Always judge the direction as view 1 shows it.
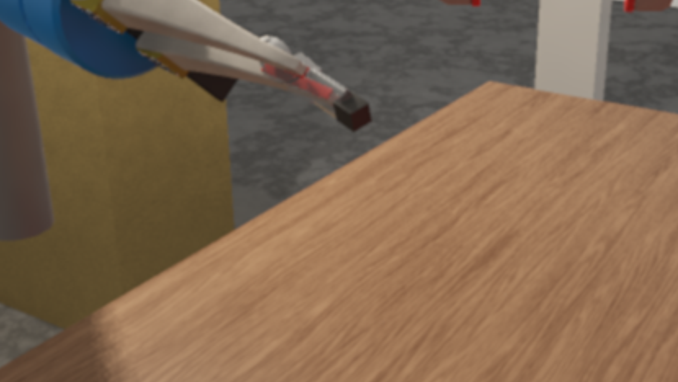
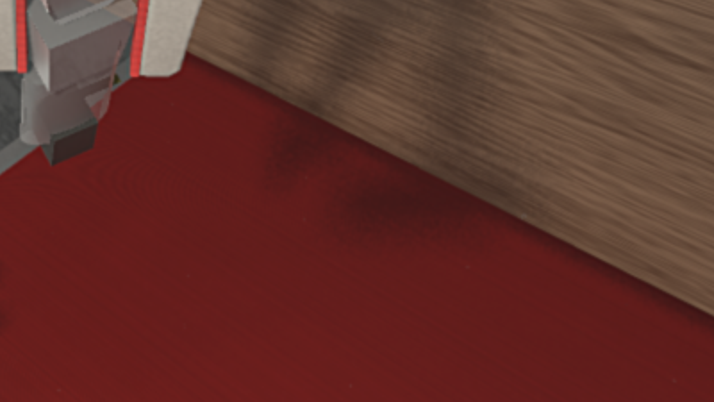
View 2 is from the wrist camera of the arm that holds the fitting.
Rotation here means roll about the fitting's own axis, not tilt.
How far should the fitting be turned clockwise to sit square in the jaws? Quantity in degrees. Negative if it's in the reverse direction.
-29
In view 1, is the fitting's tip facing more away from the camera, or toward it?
Toward
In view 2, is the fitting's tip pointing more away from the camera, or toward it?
Away
